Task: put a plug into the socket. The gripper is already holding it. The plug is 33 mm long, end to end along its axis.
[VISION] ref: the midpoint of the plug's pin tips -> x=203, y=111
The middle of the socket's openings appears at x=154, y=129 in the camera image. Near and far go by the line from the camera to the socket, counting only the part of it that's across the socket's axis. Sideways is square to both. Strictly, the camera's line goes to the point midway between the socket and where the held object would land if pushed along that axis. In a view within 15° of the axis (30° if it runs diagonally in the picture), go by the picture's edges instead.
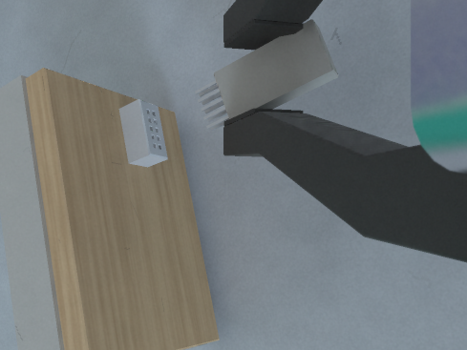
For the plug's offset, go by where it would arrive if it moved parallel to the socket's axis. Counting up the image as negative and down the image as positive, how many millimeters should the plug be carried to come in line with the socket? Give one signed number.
-0.9 mm
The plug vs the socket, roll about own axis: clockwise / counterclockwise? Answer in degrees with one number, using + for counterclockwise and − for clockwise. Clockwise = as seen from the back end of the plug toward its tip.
2.1
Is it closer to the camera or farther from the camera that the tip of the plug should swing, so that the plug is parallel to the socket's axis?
farther
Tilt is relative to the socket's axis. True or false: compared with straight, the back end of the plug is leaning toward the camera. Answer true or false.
false
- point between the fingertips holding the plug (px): x=246, y=86
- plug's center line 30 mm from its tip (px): x=312, y=55
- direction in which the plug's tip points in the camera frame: [-0.80, 0.35, 0.49]
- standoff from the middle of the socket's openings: 16.0 mm
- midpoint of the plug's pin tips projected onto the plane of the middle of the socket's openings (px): x=156, y=132
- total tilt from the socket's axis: 9.1°
